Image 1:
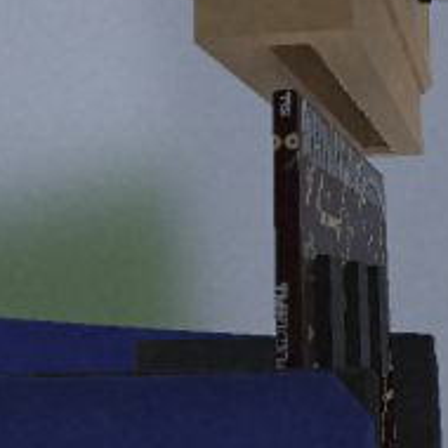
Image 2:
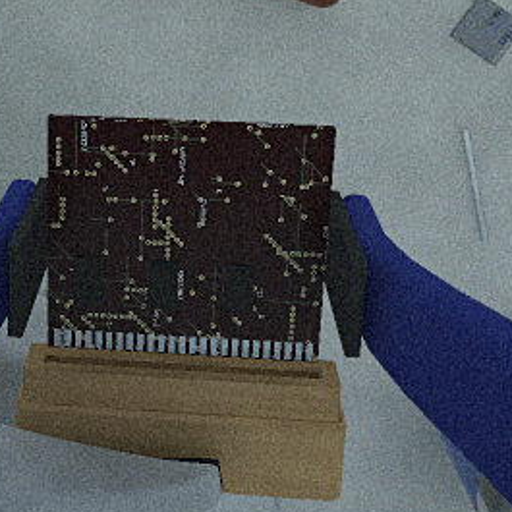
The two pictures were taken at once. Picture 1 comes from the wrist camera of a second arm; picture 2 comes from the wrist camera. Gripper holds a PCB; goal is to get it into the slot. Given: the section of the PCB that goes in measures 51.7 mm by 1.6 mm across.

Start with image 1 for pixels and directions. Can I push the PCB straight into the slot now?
Yes. It's lined up and straight, so guide it straight in.
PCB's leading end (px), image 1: [343, 144]
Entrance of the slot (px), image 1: [342, 114]
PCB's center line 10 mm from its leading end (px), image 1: [346, 263]
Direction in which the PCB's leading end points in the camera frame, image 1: [-0.03, -0.96, 0.27]
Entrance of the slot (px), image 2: [180, 364]
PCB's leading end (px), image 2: [181, 352]
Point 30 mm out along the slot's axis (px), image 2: [186, 220]
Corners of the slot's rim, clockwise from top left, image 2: [46, 352], [318, 369], [320, 377], [43, 360]
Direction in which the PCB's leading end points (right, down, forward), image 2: [-0.02, 0.97, 0.26]
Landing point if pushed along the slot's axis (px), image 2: [180, 364]
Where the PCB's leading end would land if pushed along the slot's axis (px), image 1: [342, 114]
